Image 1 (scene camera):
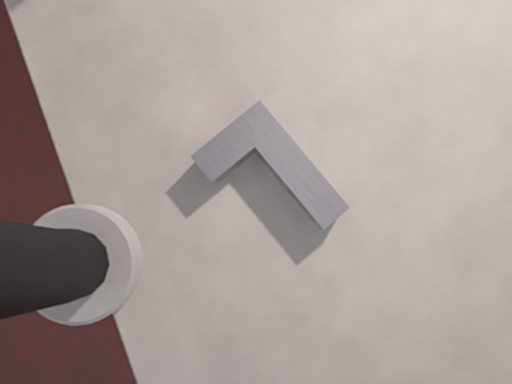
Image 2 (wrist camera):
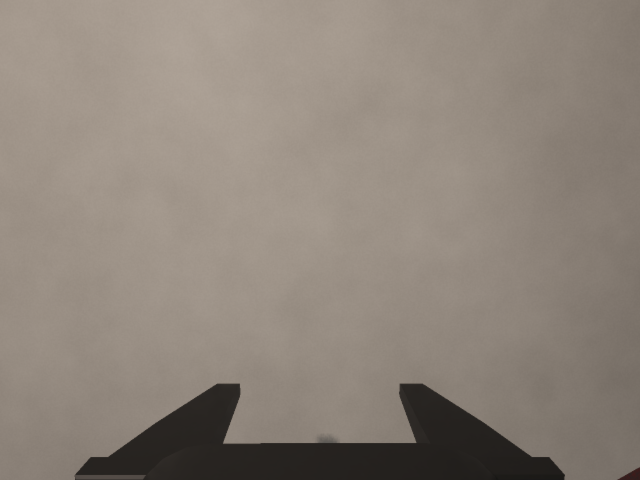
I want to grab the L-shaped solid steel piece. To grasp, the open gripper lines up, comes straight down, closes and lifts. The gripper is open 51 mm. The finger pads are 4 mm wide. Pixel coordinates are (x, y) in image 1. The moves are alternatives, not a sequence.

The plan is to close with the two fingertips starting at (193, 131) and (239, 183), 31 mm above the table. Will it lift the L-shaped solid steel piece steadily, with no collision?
No

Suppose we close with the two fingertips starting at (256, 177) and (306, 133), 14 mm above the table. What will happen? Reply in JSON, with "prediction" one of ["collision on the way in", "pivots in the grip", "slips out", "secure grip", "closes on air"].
{"prediction": "secure grip"}

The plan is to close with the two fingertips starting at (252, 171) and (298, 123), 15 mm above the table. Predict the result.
It's held firmly, and lifts cleanly.

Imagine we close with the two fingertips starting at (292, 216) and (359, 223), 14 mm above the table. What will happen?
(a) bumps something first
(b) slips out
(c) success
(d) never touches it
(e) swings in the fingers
b

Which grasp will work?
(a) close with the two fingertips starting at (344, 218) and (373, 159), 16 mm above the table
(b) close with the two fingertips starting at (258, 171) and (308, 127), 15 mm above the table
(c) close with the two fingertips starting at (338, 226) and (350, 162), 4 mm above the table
(b)

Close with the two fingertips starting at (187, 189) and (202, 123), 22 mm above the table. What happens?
It slips out as the fingers close.

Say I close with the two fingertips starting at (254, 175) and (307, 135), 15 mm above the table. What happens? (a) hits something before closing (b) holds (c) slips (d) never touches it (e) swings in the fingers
b
